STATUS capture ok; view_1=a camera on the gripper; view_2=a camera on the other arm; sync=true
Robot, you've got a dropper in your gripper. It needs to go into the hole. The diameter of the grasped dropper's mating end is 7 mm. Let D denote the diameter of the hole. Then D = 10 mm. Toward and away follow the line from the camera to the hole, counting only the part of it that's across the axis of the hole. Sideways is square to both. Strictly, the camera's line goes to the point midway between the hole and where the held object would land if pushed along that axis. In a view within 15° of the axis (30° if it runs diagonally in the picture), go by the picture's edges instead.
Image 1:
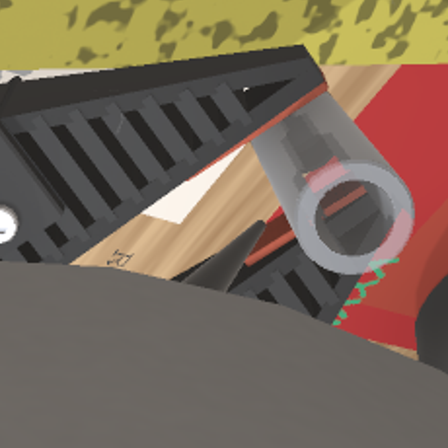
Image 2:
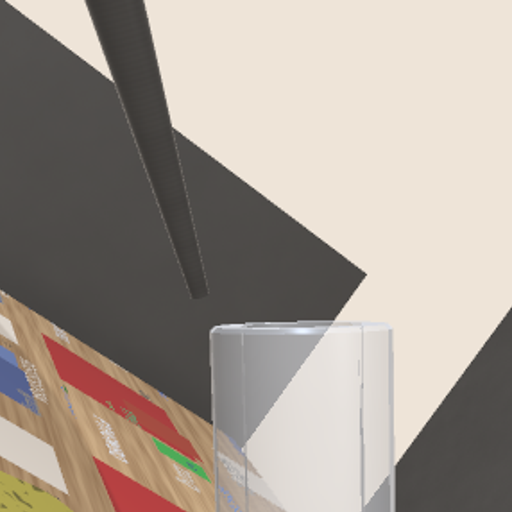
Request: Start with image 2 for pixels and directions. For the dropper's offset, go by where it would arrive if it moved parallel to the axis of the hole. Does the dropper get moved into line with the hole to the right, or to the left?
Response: right
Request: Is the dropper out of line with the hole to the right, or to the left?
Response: left
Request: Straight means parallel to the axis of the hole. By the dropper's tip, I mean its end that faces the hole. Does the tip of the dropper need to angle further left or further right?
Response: Further left
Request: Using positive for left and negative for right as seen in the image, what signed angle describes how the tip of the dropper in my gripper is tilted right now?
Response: -13°
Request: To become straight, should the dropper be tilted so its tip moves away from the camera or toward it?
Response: It should be tilted so its tip moves toward the camera.
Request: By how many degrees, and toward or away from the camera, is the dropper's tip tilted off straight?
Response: 16 degrees, away from the camera.
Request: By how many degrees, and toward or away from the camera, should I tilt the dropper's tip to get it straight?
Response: 16 degrees, toward the camera.
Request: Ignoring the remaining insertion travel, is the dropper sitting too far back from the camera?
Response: No.
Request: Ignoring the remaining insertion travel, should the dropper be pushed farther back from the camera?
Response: Yes.
